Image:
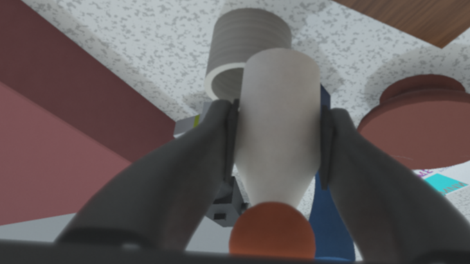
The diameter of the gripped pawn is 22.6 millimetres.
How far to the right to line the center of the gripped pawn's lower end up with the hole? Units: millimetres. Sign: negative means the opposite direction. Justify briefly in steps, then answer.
Leading end at [282, 71], hole at [246, 89]
Gap along the axis ≈ 1.3 mm
Pushed straight in, it lands at [282, 68]
Its miss has a component of 33.6 px to the right
Scale that way ≈ 3.24 px/mm
Offset = 33.6 / 3.24 = 10.4 mm
=> -10.4
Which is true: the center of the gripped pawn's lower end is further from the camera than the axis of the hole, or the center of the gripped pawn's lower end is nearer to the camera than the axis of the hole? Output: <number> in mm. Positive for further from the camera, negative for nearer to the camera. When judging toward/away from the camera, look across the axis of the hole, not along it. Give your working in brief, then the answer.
Leading end at [282, 71], hole at [246, 89]
Gap along the axis ≈ 1.3 mm
Pushed straight in, it lands at [282, 68]
Its miss has a component of 24.1 px nearer to the camera
Scale that way ≈ 1.91 px/mm
Offset = 24.1 / 1.91 = 12.6 mm
=> -12.6
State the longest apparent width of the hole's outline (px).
71
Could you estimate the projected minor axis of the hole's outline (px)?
40
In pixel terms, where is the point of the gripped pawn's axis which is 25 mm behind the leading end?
[277, 146]
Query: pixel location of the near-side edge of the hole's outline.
[247, 67]
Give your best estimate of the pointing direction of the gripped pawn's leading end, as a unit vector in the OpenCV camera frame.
[0.04, -0.81, 0.58]
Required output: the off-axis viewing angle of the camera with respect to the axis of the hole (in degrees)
55
